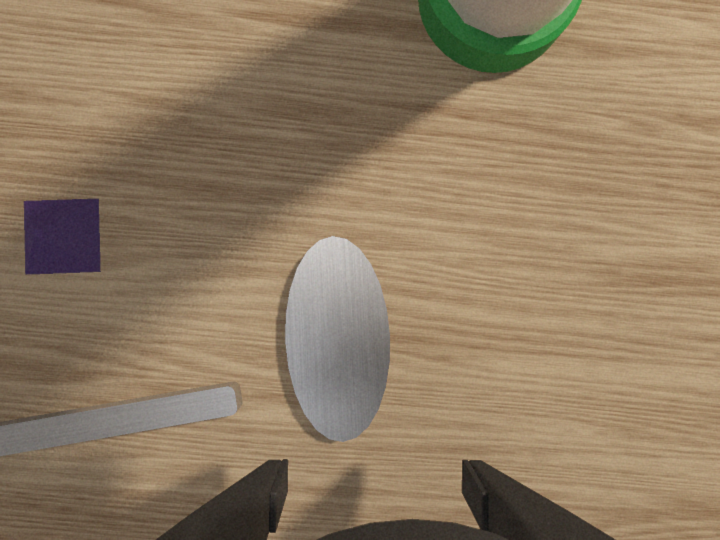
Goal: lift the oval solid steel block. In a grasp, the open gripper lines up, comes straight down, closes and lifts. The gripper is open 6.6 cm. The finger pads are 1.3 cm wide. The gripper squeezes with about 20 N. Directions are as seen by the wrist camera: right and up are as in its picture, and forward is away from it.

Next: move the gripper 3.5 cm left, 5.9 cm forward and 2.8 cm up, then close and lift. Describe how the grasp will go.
A finger hits the oval solid steel block on the way in.

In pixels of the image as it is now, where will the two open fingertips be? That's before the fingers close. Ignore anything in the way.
(246, 361) and (367, 362)

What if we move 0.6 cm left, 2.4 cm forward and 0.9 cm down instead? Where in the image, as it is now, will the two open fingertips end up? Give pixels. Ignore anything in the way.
(286, 464) and (432, 464)

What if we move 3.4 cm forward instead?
(303, 433) and (440, 433)
